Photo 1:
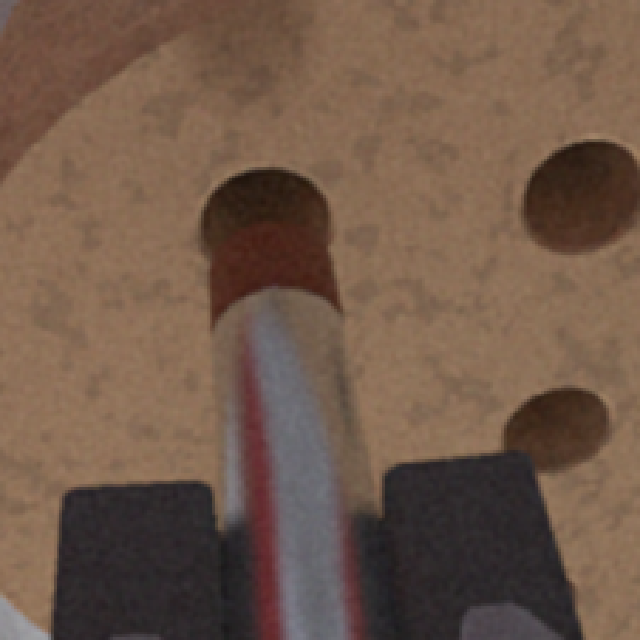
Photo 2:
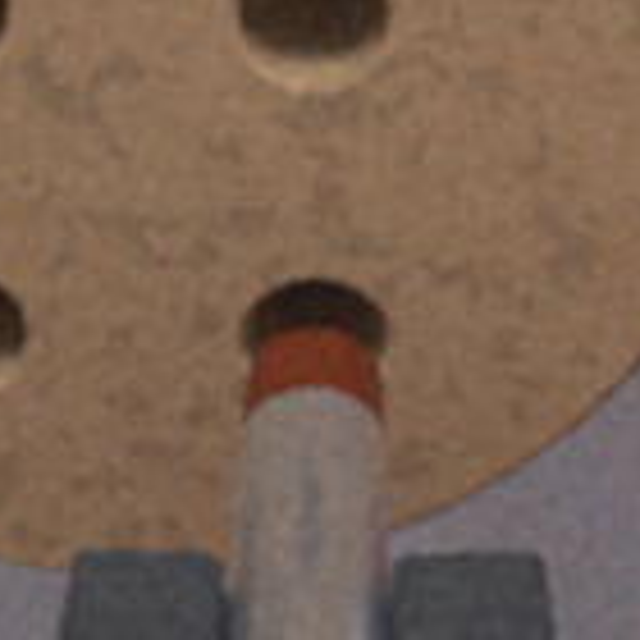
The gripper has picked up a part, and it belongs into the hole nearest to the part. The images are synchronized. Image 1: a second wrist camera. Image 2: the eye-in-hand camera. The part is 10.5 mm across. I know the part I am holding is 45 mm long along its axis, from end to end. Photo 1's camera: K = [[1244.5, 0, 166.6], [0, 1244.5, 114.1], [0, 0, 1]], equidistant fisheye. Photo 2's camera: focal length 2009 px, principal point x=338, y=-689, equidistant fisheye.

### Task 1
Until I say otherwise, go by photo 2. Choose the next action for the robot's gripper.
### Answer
It's lined up and straight, so push it straight in.
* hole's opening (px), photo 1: x=265, y=225
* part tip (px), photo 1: x=270, y=271
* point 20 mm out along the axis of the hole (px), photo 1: x=283, y=376
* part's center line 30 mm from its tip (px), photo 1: x=301, y=544
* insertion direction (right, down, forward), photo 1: [0.00, -0.48, 0.88]
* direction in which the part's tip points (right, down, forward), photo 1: [0.00, -0.48, 0.88]
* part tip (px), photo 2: x=314, y=382
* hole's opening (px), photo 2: x=315, y=343
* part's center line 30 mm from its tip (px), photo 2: x=308, y=615
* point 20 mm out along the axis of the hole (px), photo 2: x=312, y=479
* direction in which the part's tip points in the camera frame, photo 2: [0.00, -0.02, 1.00]
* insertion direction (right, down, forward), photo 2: [0.00, -0.02, 1.00]
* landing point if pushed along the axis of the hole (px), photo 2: x=315, y=341
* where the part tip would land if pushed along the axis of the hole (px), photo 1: x=265, y=227
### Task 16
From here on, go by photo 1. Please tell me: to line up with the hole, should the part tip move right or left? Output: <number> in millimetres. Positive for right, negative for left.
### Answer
0.0
